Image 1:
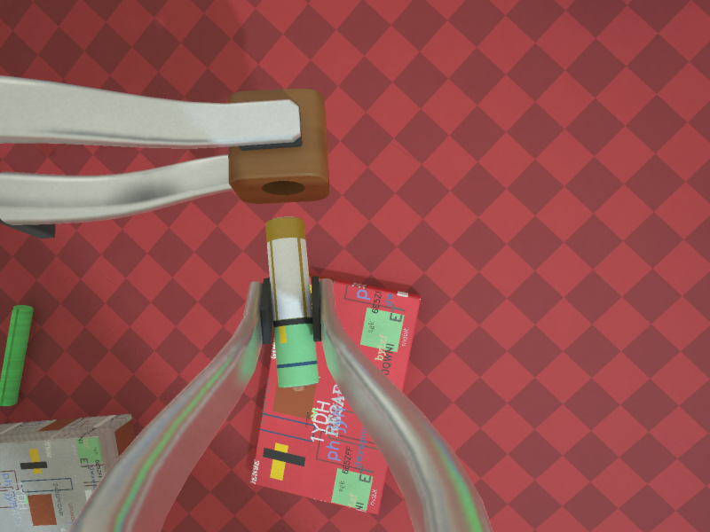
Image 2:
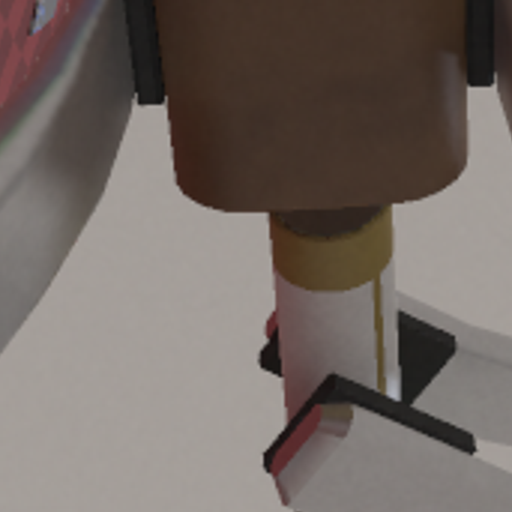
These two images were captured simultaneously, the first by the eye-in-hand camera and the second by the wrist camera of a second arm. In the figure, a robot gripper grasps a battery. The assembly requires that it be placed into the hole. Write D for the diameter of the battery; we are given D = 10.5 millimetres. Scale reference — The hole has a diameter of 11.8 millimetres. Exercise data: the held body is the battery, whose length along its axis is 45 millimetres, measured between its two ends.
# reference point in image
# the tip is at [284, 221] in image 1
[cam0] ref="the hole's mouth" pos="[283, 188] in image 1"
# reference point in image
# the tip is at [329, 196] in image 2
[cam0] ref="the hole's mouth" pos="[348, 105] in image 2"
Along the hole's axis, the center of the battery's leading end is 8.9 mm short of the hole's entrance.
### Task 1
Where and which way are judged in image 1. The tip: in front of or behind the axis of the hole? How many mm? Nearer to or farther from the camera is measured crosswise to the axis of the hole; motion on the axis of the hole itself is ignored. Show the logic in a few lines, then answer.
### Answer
Image 1: tip at [284, 221], hole at [283, 188]
Image 2: tip at [329, 196], hole at [348, 105]
Let g be the gap along the axis, d the offset away from image 1's camera, and s the offset to the right in image 1
s ≈ 0.1 mm
In image 1 it looks 9.1 mm out along the axis: 0.94 g + 0.33 d = 9.1
In image 2 it looks -2.0 mm across the axis (right is positive): -1.0 d - 0.09 s = -2.0
Solving: g = 9.0 mm, d = 2.0 mm
Final answer: Behind, 2.0 mm
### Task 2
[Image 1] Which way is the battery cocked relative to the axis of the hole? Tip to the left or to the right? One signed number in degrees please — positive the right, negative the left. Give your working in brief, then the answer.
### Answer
Tip at [284, 221]
30 mm back along its center line: [294, 331]
If it were straight, that would be at [288, 331]
The difference has a component of 6.1 px to the right
At about 3.83 px/mm, that's 6.1 / 3.83 = 1.6 mm
Its rear end leans asin(1.6 / 30) = 3° that way, so its tip points to the left
Final answer: -3
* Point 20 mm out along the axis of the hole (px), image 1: [285, 260]
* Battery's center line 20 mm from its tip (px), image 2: [340, 368]
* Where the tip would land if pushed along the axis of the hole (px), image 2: [323, 108]
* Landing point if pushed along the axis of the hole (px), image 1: [283, 190]
